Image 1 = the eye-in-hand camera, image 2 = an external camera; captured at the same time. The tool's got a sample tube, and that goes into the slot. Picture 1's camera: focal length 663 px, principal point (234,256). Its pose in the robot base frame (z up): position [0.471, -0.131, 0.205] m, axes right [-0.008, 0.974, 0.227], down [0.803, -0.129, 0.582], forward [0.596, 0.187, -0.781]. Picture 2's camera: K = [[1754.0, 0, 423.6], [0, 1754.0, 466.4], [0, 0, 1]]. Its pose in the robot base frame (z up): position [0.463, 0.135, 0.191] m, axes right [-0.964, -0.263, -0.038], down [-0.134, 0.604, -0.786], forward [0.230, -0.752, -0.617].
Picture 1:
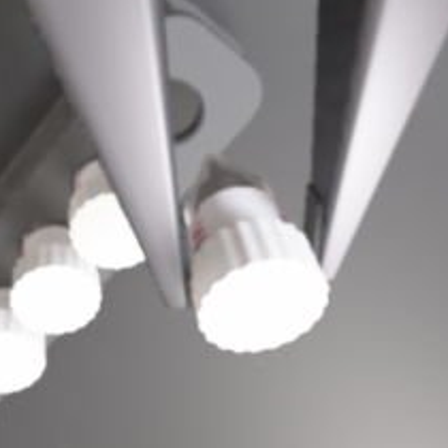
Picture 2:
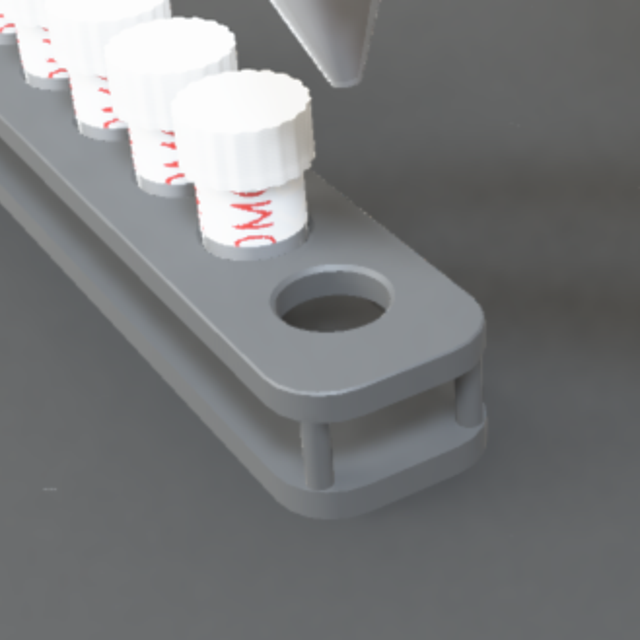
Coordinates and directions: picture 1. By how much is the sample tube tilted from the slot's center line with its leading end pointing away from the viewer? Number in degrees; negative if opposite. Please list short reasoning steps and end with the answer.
If it were straight, the sample tube would be seen about 30° from end-on
It's seen about 37° from end-on
Its tail end leans 37 - 30 = 7° away from the viewer, so its leading end points toward the viewer
Answer: -7

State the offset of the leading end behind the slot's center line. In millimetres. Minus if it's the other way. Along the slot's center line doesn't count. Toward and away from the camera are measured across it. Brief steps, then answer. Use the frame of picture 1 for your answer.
Picture 1: leading end at (212,161), slot at (168,113)
Picture 2: leading end at (346,81), slot at (332,297)
Let g be the gap along the axis, d the offset away from picture 1's camera, and s the offset to the right in picture 1
s ≈ 6.2 mm
In picture 1 it looks 13.7 mm out along the axis: 0.43 g + 0.9 d - 0.03 s = 13.7
In picture 2 it looks 33.3 mm out along the axis: 0.84 g + 0.03 d - 0.54 s = 33.3
Solving: g = 43.8 mm, d = -5.5 mm
Answer: -5.5
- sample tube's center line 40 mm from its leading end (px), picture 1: (255,283)
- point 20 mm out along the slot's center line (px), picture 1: (179,144)
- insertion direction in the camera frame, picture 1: [-0.23, -0.58, 0.78]
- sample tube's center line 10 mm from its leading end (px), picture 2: (334,20)
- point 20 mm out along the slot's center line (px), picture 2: (323,196)
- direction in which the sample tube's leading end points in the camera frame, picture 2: [0.16, 0.79, 0.59]
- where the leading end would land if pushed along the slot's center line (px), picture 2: (363,315)
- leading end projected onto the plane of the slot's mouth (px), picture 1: (181,89)

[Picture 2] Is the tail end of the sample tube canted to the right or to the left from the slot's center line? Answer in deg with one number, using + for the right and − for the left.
-7
